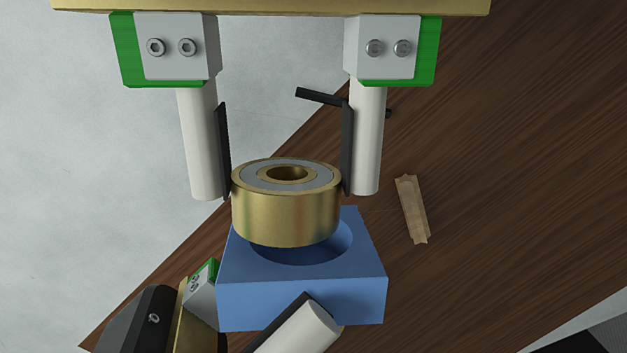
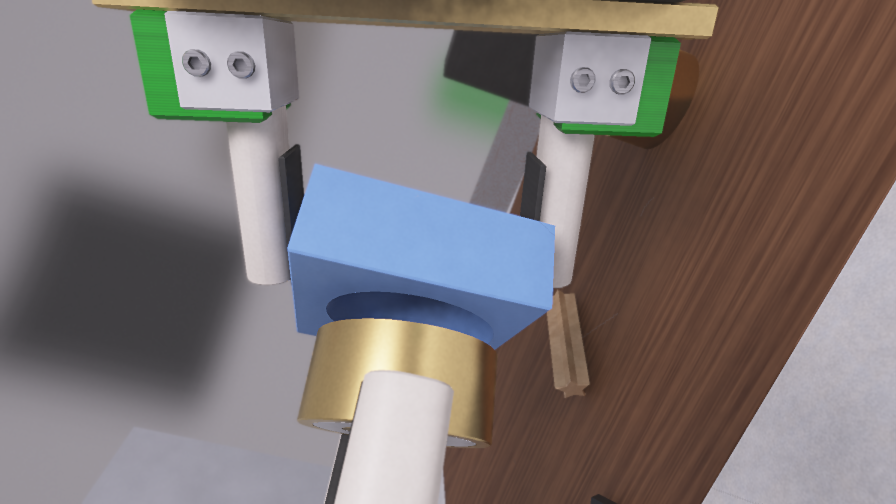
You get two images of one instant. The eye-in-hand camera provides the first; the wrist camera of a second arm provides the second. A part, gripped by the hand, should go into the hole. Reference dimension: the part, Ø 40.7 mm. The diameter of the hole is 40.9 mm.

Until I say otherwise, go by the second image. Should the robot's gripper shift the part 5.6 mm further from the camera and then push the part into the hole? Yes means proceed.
Yes. It's already straight, so go ahead.
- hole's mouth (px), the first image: [300, 233]
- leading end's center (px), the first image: [286, 218]
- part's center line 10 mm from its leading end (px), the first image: [286, 195]
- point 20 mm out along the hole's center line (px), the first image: [301, 187]
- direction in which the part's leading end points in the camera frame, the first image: [-0.04, 0.93, 0.36]
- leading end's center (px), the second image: [407, 348]
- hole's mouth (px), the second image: [410, 325]
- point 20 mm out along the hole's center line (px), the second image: [395, 409]
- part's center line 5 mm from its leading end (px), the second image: [404, 370]
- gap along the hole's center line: 7.1 mm
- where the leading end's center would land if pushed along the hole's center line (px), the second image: [413, 318]
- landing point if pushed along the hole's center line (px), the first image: [286, 234]
